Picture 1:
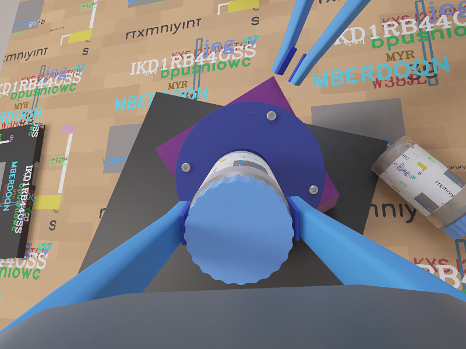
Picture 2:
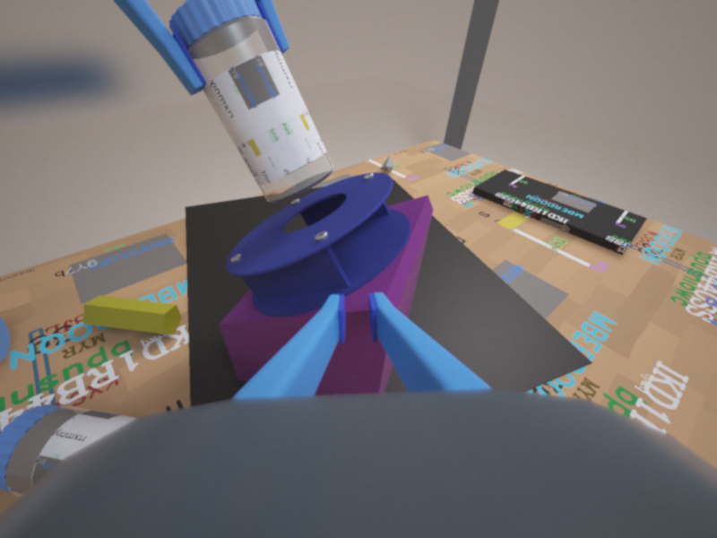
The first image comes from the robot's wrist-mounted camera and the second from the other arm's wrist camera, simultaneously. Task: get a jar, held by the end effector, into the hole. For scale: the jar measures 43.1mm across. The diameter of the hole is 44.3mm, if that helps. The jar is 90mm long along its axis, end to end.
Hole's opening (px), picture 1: x=242, y=178
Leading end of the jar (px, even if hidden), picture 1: x=241, y=182
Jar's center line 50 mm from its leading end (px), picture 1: x=240, y=203
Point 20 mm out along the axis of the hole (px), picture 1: x=242, y=184
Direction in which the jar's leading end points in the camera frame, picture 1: [0.04, -0.19, 0.98]
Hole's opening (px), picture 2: x=313, y=211
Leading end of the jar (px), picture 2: x=301, y=186
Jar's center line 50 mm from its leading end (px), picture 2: x=256, y=98
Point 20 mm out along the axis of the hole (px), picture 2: x=297, y=182
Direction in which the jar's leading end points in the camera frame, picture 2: [0.41, 0.81, 0.42]
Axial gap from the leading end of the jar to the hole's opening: 17 mm
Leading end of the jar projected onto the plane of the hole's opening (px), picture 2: x=315, y=211
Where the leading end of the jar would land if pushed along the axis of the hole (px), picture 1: x=240, y=177
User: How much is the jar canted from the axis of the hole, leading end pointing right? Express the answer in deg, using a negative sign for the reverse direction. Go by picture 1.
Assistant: 2
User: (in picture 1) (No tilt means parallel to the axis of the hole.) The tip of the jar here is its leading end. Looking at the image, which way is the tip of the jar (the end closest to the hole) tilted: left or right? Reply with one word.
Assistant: right
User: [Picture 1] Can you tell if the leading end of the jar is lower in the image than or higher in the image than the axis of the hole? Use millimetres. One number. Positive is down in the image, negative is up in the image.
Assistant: -1
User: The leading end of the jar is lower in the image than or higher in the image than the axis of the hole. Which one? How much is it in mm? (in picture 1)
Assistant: Higher, 1 mm
